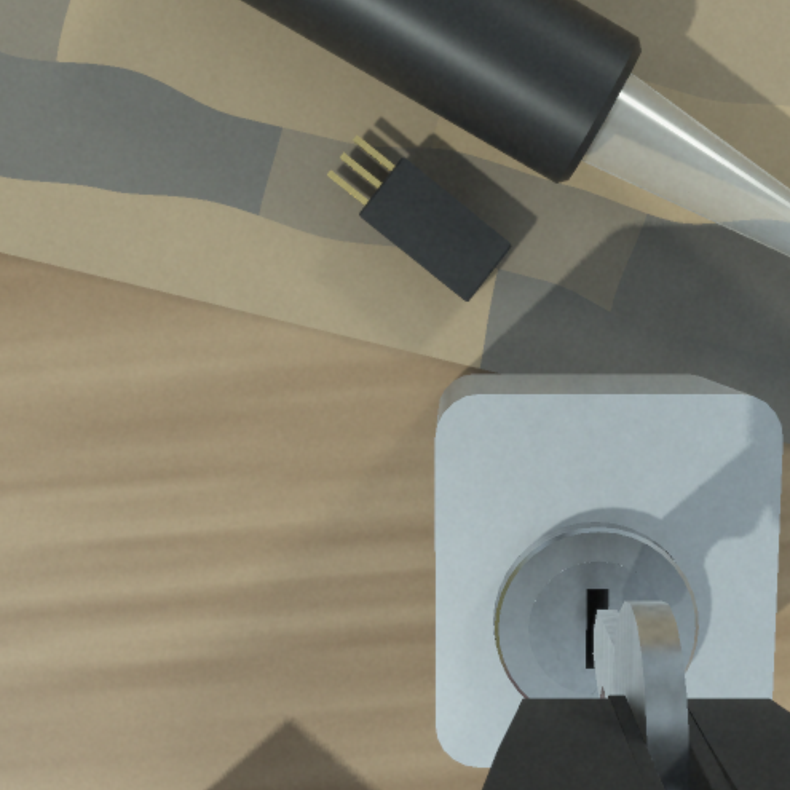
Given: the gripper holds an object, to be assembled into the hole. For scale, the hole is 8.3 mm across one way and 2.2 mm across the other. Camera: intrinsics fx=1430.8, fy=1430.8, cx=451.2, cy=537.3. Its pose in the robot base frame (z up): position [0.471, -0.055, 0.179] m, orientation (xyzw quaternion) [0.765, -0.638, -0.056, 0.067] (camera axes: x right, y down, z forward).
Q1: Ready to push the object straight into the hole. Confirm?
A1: Yes. It's lined up and straight, so slide it straight in.
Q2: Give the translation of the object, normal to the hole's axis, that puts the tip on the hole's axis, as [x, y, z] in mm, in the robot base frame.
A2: [-0.1, 0.0, 0.0]
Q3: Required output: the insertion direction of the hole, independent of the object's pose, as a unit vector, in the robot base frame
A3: [0.00, 0.00, -1.00]
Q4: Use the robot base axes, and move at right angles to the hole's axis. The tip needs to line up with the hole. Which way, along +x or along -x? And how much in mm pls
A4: -x, 0.1 mm
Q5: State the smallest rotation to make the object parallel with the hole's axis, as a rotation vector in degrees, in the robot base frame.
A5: [0, 0, 0]
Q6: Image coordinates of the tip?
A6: [603, 642]
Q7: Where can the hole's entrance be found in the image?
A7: [597, 628]
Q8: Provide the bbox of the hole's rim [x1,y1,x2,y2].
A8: [585, 588, 608, 668]
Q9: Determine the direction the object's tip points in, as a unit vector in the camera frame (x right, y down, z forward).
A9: [0.00, -0.17, 0.98]
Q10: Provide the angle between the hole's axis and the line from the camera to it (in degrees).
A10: 15°
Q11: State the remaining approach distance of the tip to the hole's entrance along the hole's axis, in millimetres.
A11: Can't tell exactly from nearly end-on: about 0 to 13 mm. A side view would help.
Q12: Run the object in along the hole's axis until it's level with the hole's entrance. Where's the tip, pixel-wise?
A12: [597, 628]
